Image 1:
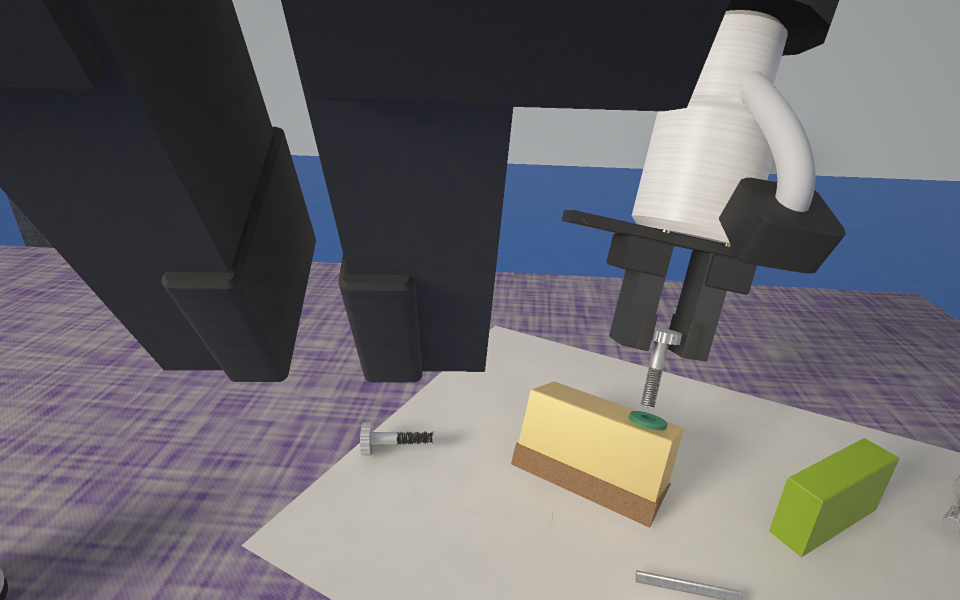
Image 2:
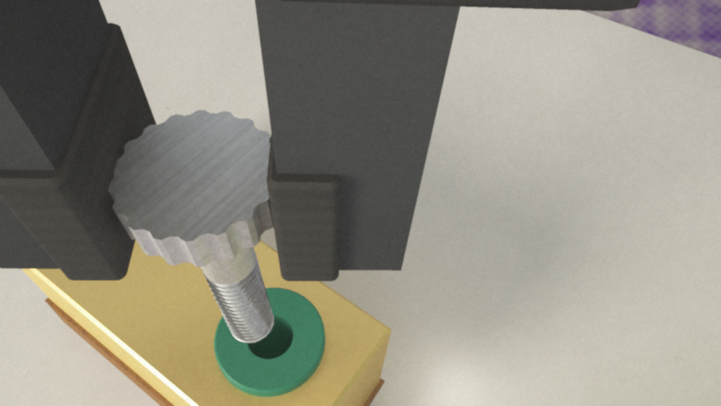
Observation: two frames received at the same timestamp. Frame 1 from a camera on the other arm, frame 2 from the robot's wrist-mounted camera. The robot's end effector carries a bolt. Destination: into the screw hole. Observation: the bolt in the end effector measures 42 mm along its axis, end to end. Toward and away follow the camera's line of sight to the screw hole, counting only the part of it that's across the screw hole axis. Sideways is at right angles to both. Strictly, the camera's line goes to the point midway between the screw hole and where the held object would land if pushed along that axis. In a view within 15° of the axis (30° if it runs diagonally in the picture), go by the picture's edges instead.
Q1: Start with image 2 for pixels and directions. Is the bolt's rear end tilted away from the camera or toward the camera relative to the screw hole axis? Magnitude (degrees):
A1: 1 deg away
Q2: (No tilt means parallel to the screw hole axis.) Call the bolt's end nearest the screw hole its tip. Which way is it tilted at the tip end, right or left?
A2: right
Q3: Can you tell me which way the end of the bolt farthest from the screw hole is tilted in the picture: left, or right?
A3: Left
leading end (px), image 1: [647, 405]
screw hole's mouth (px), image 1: [648, 417]
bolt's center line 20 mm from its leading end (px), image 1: [655, 370]
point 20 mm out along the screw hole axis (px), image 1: [658, 383]
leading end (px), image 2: [251, 322]
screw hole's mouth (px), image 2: [269, 336]
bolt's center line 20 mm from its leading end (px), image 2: [231, 266]
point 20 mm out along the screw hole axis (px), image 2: [258, 288]
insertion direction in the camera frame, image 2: [-0.05, 0.58, 0.82]
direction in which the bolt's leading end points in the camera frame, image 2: [-0.01, 0.59, 0.81]
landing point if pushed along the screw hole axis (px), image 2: [255, 336]
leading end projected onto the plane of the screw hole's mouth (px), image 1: [644, 417]
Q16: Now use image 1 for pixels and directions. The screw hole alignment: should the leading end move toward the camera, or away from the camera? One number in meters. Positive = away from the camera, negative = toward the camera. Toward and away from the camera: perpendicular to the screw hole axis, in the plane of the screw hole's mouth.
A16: 0.0012
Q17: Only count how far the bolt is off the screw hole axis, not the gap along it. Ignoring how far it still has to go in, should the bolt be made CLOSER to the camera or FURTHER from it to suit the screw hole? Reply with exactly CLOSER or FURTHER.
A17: FURTHER
